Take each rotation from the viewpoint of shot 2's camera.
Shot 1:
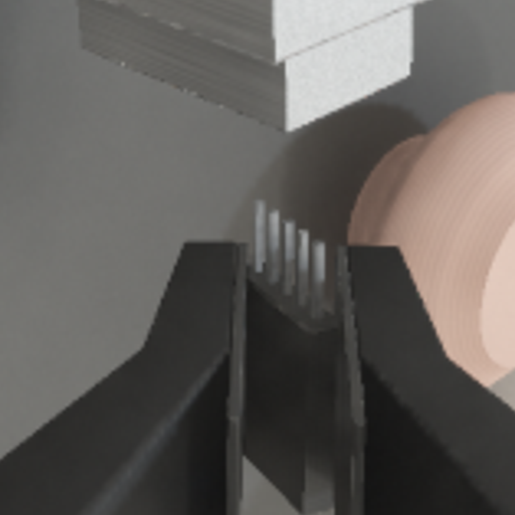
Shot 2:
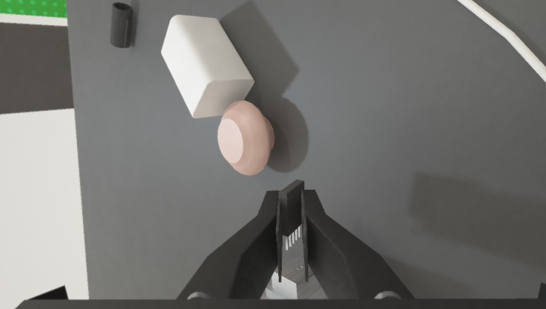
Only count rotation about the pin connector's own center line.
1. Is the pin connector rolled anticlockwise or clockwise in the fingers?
clockwise

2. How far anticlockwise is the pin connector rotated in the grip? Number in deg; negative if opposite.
-30
